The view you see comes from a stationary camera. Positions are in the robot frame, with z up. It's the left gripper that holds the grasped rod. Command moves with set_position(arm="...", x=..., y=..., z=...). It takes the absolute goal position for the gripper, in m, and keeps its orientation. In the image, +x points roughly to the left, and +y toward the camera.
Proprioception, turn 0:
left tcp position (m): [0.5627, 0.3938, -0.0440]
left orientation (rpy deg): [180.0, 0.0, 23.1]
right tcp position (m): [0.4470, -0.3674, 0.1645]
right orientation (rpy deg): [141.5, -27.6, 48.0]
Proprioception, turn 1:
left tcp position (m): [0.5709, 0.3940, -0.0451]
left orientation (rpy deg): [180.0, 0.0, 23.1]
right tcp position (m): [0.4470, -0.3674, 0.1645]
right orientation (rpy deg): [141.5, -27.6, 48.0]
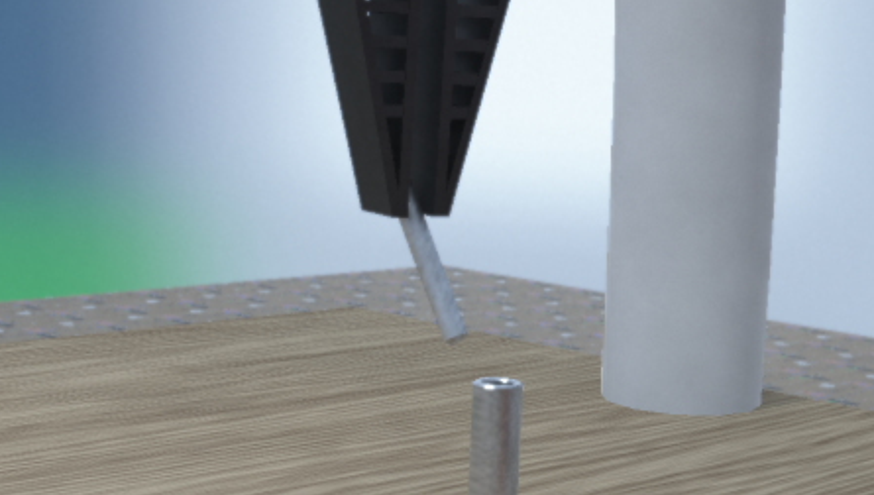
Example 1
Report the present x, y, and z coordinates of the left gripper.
[0.5709, 0.3940, -0.0451]
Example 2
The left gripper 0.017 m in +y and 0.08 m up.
set_position(arm="left", x=0.5709, y=0.4110, z=0.0349)
